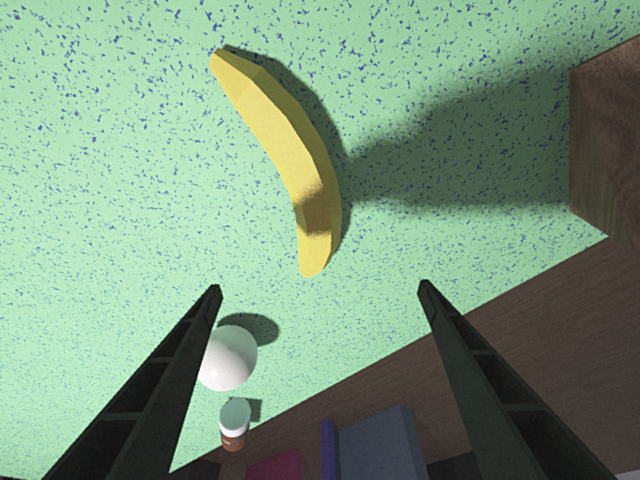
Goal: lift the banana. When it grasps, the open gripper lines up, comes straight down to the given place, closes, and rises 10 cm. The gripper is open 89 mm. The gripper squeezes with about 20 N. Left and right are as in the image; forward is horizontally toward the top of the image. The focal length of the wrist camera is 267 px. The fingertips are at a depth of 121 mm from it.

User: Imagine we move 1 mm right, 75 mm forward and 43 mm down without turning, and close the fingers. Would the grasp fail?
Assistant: Yes.
